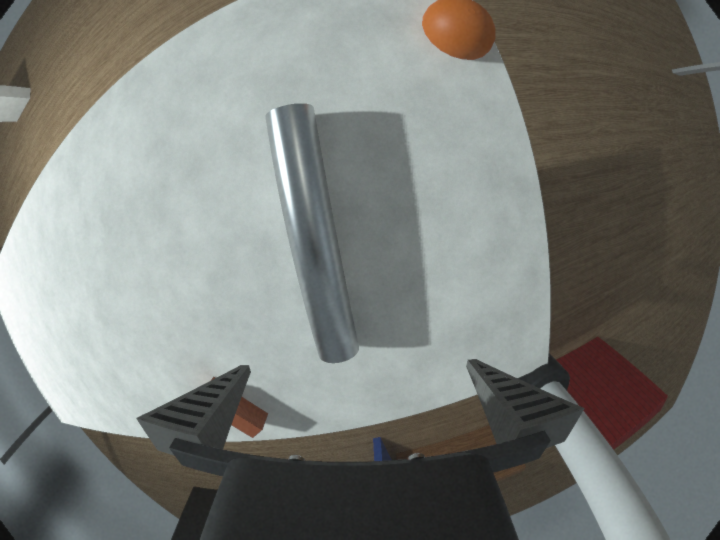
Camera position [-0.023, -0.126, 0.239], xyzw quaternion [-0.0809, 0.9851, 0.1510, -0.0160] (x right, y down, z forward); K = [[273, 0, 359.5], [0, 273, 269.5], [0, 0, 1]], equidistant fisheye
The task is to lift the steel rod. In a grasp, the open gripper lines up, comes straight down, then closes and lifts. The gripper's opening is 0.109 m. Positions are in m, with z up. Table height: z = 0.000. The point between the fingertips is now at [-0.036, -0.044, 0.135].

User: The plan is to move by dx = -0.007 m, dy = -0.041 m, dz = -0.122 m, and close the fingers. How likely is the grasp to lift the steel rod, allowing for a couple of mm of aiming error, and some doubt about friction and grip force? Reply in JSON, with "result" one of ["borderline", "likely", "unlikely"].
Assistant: {"result": "unlikely"}

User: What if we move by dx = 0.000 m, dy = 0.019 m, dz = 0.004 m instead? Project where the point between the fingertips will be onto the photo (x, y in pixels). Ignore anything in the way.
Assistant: [351, 403]

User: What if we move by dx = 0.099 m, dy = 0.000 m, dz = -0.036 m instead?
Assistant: [203, 304]

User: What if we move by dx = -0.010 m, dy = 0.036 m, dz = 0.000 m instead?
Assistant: [364, 421]

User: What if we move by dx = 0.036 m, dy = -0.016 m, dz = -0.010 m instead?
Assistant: [288, 320]
